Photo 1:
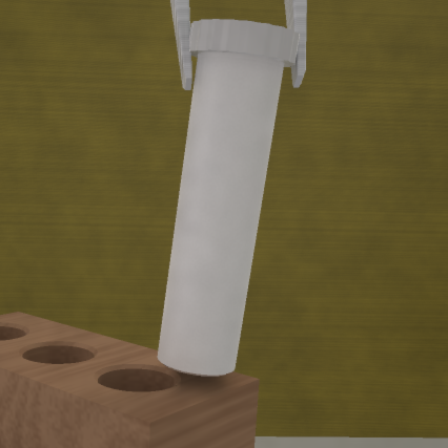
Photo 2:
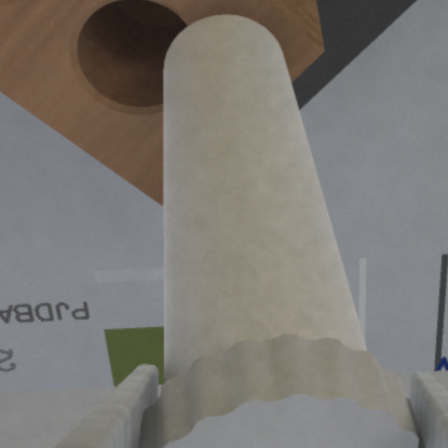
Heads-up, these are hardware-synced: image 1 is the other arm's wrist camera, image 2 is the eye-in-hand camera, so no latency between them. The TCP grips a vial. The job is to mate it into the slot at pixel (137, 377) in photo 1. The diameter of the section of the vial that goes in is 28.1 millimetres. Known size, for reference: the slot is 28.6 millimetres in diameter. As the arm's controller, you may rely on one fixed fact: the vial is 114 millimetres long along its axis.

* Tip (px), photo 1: (195, 364)
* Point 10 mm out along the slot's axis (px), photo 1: (137, 350)
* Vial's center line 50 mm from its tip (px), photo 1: (216, 226)
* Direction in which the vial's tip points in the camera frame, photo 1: [-0.12, 0.96, 0.24]
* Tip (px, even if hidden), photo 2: (224, 68)
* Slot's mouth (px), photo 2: (136, 57)
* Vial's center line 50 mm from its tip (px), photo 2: (241, 190)
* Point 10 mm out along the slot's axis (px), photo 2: (131, 76)
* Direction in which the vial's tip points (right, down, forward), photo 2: [-0.13, -0.47, 0.87]
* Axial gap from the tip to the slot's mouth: 5.5 mm
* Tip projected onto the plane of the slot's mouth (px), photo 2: (225, 58)
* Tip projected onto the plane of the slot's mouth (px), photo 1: (194, 378)
